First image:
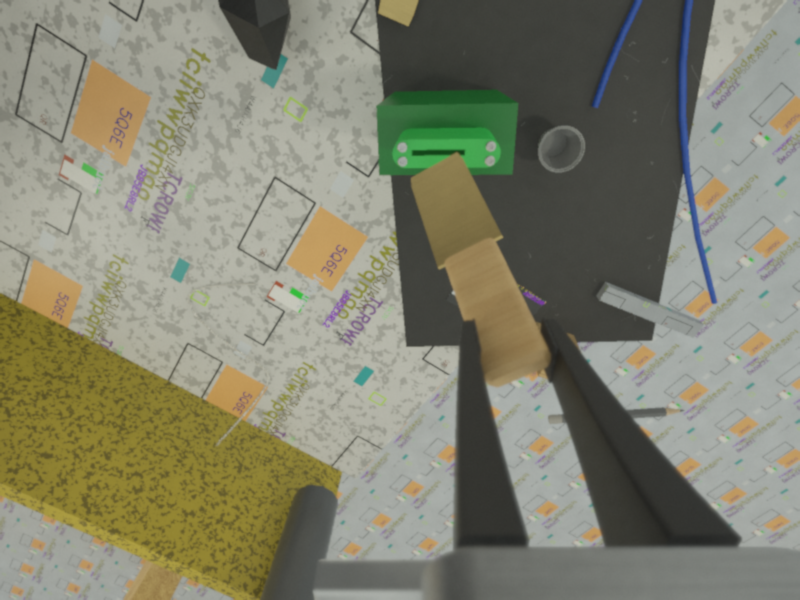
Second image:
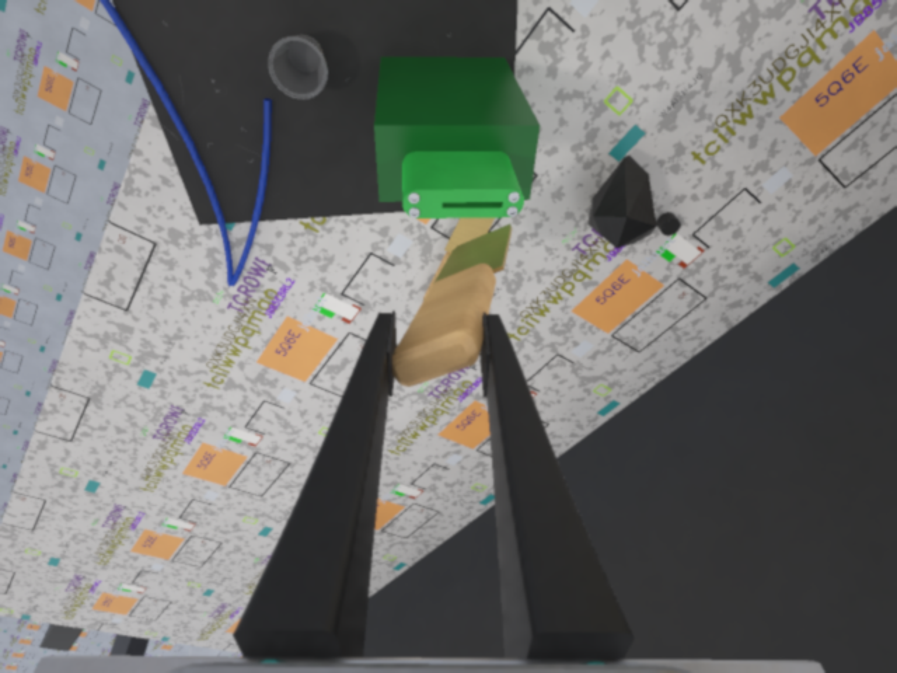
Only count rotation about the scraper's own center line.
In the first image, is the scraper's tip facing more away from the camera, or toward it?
away
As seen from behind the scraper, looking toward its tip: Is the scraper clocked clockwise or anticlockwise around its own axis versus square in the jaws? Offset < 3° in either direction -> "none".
anticlockwise
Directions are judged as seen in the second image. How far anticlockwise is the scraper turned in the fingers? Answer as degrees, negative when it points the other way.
26
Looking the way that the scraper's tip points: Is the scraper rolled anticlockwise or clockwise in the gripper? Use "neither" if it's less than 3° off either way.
anticlockwise
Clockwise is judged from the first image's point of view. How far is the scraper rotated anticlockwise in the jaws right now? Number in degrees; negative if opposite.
26
